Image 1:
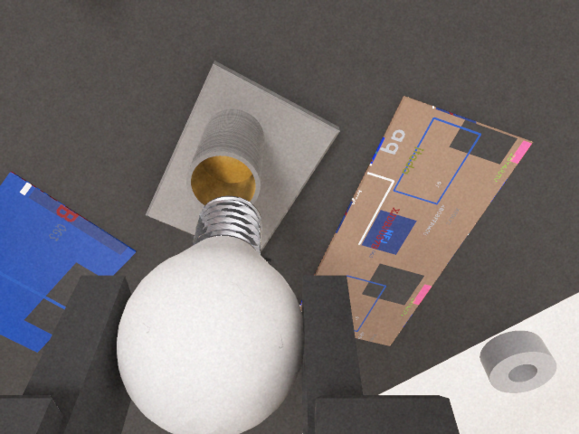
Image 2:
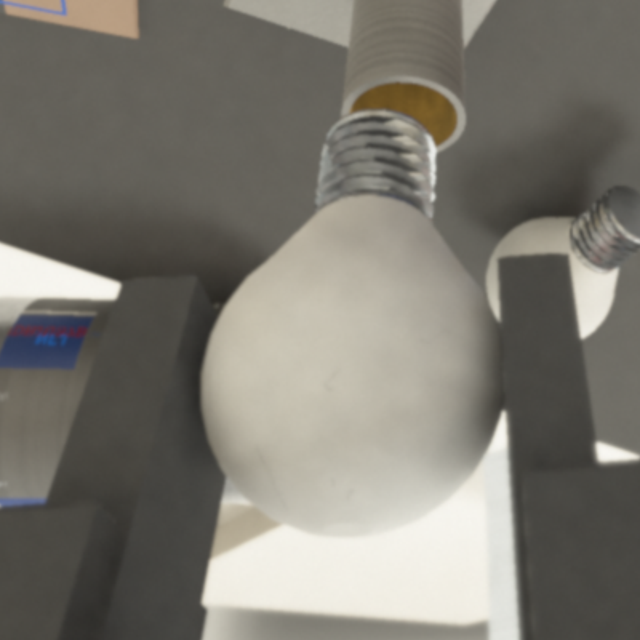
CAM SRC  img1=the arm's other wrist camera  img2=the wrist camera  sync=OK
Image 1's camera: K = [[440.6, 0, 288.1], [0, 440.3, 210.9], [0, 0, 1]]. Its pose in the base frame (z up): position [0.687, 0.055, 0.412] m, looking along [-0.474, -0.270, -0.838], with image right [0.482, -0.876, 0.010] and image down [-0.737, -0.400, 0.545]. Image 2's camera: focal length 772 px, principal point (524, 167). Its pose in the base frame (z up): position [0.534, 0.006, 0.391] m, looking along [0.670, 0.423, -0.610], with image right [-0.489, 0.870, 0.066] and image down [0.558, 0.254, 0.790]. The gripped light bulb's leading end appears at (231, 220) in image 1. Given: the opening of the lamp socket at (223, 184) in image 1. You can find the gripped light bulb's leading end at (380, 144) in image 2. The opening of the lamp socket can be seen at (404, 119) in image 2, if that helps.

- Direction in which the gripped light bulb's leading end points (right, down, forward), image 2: [-0.06, -0.76, 0.65]
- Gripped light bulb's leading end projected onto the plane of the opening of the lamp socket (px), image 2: (383, 98)
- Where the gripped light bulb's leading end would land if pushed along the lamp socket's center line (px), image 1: (234, 201)
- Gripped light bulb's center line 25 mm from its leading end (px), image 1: (221, 288)
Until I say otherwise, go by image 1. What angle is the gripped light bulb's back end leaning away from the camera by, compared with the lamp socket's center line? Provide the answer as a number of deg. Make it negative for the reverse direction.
2.8
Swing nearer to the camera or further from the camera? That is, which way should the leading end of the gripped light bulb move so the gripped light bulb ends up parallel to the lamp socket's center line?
Further
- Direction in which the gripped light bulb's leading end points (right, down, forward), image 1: [-0.02, -0.59, 0.81]
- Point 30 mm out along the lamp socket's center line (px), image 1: (207, 252)
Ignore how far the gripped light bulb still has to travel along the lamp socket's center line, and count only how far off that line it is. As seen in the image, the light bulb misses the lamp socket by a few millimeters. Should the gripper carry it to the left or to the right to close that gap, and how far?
To the left, 3.9 mm
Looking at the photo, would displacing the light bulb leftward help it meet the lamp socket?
Yes
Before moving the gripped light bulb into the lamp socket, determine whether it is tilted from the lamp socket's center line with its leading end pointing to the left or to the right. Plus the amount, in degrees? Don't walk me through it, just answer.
1.3 degrees left
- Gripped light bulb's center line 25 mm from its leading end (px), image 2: (368, 283)
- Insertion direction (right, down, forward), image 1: [-0.01, -0.55, 0.84]
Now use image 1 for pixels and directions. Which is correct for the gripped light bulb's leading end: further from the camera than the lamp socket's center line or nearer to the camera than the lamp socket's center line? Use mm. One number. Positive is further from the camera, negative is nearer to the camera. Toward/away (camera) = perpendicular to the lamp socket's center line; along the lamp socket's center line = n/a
4.5
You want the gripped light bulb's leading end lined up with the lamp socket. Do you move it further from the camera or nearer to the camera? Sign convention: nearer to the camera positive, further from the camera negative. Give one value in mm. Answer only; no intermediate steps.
4.5
